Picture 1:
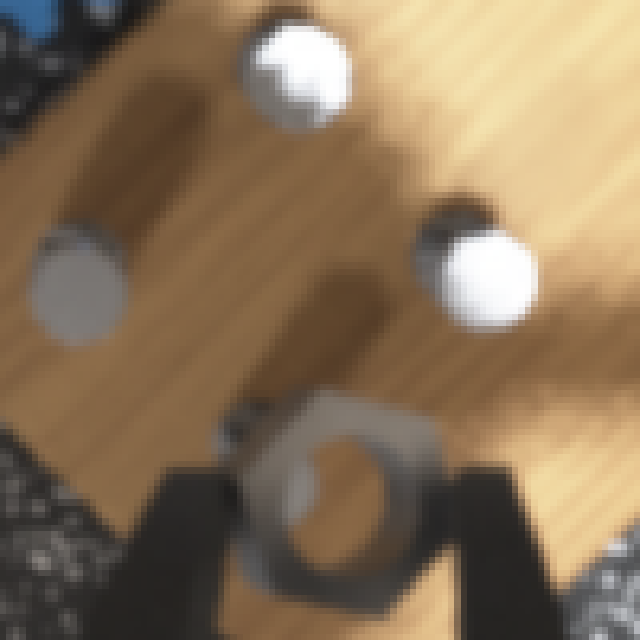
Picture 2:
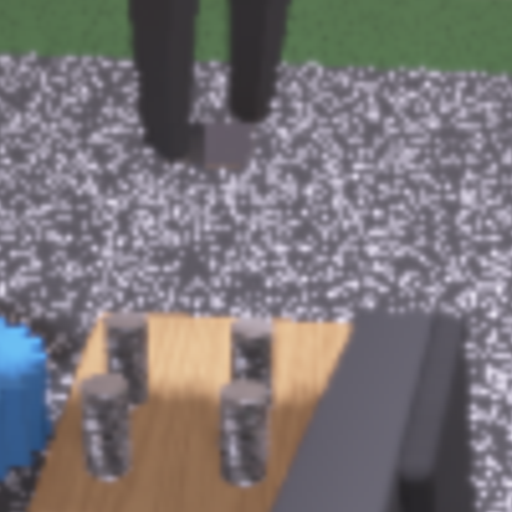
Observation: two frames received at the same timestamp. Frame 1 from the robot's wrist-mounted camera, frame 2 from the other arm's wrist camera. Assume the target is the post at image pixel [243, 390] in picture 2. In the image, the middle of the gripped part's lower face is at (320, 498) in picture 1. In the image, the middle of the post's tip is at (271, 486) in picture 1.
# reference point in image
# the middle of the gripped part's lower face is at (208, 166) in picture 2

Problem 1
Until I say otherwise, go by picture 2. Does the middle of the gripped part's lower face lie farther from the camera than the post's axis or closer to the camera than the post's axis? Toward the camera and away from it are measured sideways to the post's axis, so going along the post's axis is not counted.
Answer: farther
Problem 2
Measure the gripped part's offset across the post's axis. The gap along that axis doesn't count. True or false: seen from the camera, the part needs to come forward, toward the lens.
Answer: True
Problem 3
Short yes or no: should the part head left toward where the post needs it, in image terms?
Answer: No
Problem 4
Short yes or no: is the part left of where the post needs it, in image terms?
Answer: Yes
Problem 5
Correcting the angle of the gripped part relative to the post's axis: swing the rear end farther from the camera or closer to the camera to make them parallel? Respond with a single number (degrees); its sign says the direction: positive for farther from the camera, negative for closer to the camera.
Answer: -16
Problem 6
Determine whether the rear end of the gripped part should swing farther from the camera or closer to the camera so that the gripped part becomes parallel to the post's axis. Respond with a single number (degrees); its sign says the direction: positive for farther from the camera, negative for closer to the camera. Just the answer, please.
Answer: -16
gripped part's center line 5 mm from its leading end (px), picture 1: (339, 503)
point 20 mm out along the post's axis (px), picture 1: (291, 545)
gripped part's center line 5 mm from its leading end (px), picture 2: (209, 139)
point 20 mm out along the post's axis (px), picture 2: (244, 296)
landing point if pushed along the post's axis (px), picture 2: (205, 370)
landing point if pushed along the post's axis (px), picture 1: (271, 380)
